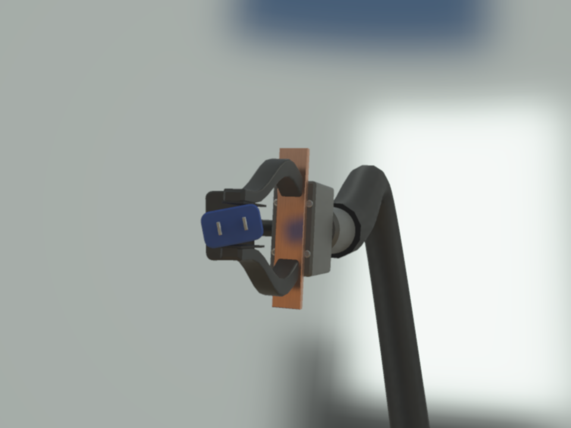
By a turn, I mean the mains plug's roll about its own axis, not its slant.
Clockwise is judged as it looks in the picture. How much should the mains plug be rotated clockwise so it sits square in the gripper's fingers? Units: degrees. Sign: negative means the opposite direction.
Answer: 14
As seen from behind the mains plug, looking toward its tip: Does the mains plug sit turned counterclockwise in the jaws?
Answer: no
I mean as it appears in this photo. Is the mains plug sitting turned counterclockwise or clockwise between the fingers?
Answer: counterclockwise
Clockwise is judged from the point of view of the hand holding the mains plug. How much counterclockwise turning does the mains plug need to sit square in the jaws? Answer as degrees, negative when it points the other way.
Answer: 14
